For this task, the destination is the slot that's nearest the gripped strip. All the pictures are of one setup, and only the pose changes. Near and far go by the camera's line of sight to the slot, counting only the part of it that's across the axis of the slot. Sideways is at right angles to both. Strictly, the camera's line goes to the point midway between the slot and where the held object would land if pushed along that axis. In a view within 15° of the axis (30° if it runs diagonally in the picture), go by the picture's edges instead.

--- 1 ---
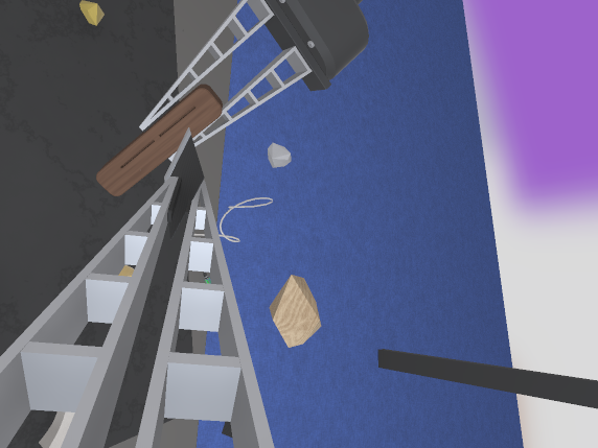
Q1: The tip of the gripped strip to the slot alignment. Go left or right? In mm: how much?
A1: 6.9 mm left
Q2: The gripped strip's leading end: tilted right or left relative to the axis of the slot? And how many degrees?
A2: 11.9° left
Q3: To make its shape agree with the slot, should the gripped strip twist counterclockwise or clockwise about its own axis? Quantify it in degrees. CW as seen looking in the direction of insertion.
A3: 23.2° clockwise

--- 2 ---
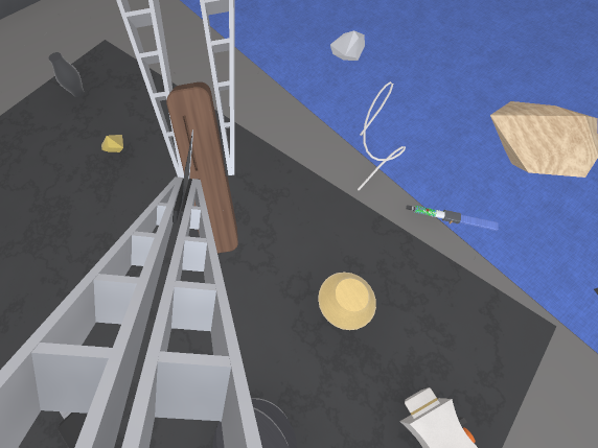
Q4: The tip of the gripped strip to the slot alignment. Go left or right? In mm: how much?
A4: 2.1 mm left
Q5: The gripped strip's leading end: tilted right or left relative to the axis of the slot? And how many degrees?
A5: 2.1° left
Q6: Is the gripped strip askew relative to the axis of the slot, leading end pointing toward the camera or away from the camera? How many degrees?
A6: 1.4° away
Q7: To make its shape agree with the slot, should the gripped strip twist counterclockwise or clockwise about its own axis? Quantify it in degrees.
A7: 16.8° counterclockwise

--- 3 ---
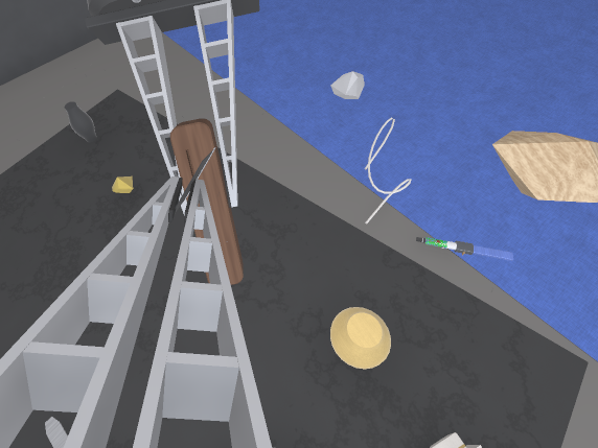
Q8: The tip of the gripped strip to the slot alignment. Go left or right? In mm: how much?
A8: 2.7 mm left
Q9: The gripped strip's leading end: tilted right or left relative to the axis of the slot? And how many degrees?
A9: 3.8° right
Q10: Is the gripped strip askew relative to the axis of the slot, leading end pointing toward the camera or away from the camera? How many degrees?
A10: 6.0° away
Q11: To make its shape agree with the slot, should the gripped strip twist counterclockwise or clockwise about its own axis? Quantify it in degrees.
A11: 42.0° counterclockwise

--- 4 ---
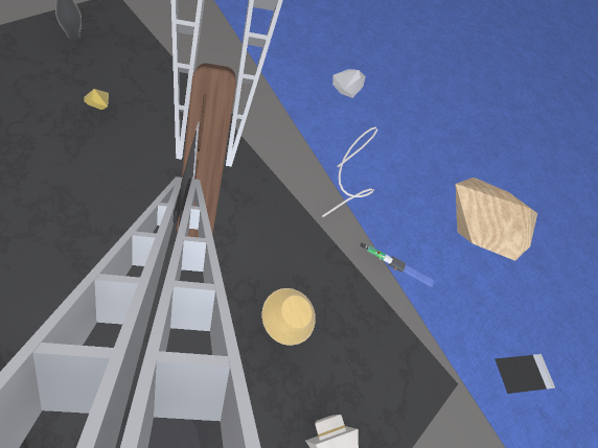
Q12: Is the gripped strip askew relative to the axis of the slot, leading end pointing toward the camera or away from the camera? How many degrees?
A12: 8.0° toward
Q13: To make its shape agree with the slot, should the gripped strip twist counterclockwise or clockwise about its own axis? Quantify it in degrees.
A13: 1.7° clockwise

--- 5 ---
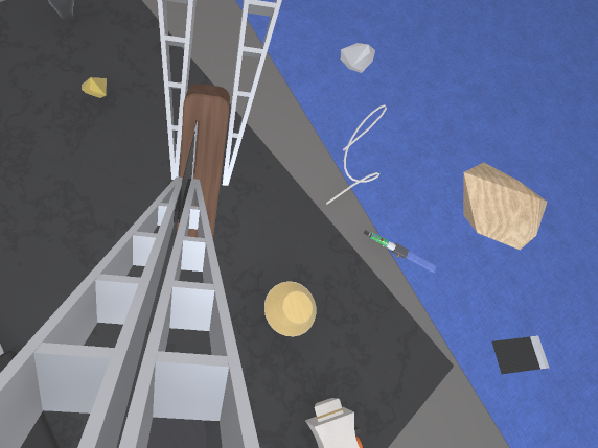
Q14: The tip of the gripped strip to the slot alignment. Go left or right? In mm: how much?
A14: 0.0 mm
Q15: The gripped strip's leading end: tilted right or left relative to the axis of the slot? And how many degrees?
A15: 0.2° right
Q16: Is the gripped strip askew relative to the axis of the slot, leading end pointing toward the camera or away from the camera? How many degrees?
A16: 0.1° toward
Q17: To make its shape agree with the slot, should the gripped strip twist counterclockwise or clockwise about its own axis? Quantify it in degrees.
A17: 0.0°

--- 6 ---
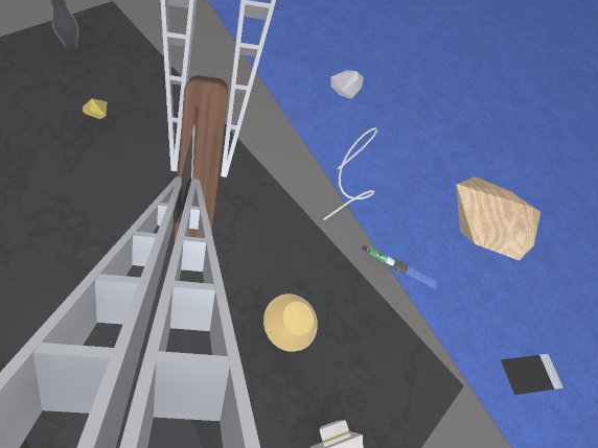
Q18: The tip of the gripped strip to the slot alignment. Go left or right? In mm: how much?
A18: 1.7 mm left
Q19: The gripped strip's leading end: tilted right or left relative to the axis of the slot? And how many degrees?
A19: 1.5° left
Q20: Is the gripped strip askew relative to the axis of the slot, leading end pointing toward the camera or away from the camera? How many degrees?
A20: 3.5° toward
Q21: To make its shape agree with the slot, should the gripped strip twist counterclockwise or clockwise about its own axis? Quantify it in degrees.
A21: 2.0° clockwise

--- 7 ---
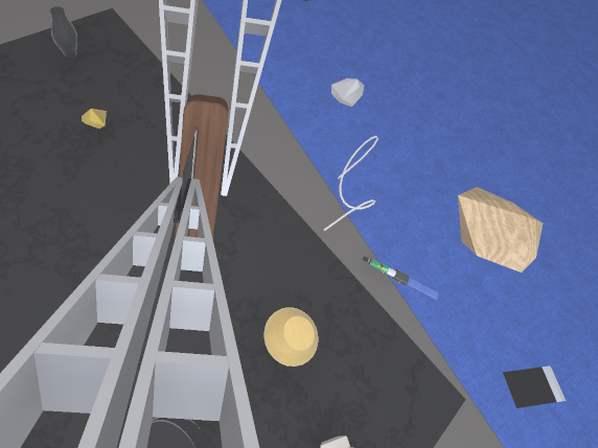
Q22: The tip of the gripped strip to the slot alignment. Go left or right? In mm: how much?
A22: 0.0 mm
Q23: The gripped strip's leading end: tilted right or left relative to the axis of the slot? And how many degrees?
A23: 0.0°
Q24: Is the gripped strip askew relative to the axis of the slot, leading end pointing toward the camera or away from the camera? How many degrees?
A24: 0.0°
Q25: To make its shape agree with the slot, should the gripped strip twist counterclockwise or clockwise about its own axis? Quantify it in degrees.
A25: 0.0°

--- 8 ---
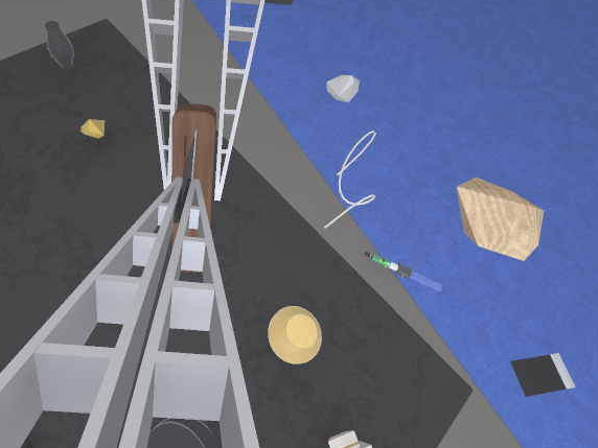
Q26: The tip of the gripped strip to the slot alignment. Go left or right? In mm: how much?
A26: 3.3 mm left
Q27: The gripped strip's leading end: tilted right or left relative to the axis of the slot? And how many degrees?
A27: 0.2° right
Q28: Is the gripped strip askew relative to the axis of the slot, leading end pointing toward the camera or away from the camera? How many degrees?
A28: 0.0°
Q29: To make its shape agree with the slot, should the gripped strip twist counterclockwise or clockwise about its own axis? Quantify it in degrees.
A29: 3.1° counterclockwise
